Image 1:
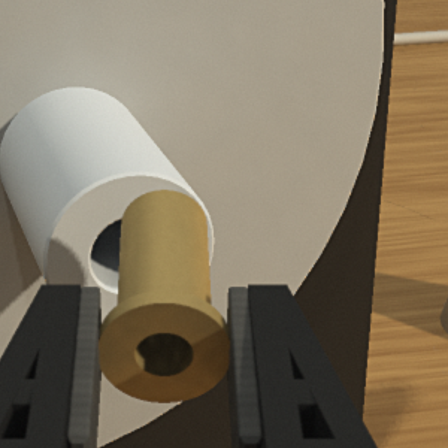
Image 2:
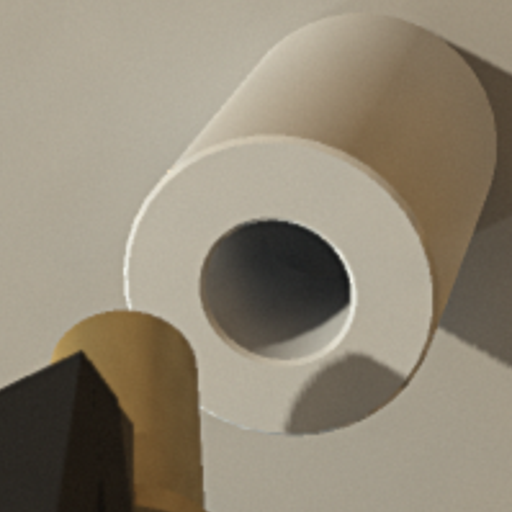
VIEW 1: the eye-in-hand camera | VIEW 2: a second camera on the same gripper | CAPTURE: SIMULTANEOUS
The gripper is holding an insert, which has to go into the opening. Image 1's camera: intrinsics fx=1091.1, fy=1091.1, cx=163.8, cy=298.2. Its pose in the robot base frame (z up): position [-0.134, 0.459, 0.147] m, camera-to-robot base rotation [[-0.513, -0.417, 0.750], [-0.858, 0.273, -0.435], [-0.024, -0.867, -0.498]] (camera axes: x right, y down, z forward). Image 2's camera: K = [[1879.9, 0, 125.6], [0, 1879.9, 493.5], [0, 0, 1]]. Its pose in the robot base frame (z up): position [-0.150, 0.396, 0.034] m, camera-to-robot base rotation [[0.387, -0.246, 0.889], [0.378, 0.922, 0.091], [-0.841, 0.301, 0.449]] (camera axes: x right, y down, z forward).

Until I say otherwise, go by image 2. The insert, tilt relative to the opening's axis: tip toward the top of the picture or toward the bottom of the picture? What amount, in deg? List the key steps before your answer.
Tip at (123, 371)
10 mm back along its center line: (123, 461)
If it were straight, that would be at (79, 434)
The difference has a component of 24.5 px toward the bottom of the picture
At about 13.71 px/mm, that's 24.5 / 13.71 = 1.8 mm
Its tail end leans asin(1.8 / 10) = 10° that way, so its tip points toward the top of the picture
=> Up, 10°
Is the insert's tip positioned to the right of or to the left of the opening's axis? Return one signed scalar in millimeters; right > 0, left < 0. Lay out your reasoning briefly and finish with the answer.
Tip at (123, 371), opening at (276, 293)
Gap along the axis ≈ 10.2 mm
Pushed straight in, it lands at (163, 315)
Its miss has a component of 113.4 px left
Scale that way ≈ 13.43 px/mm
Offset = 113.4 / 13.43 = 8.4 mm
=> -8.4
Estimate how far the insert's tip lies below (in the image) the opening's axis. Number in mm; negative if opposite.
+2.8
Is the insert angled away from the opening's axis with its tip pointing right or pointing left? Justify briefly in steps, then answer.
Tip at (123, 371)
10 mm back along its center line: (123, 461)
If it were straight, that would be at (79, 434)
The difference has a component of 41.6 px right
At about 14.88 px/mm, that's 41.6 / 14.88 = 2.8 mm
Its tail end leans asin(2.8 / 10) = 16° that way, so its tip points left
=> Left
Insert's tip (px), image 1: (164, 225)
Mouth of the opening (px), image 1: (131, 255)
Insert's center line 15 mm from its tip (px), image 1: (164, 306)
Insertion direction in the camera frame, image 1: [-0.29, -0.47, 0.83]
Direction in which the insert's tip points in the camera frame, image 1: [0.00, -0.63, 0.78]
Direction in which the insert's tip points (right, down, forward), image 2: [0.00, -0.63, 0.78]
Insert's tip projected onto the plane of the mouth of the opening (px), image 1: (140, 192)
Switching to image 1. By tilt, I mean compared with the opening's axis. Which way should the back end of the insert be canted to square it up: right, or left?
It should be canted right.
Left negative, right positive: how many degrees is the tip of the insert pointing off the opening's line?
17°
